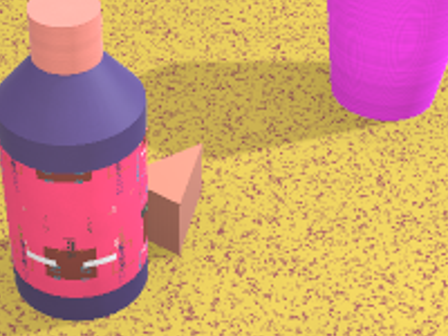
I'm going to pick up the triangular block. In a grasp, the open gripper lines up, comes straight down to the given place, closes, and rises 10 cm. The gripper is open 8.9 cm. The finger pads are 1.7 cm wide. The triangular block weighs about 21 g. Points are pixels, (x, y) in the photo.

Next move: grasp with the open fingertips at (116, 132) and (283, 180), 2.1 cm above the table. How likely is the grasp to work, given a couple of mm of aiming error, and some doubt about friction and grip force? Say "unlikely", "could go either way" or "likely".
likely
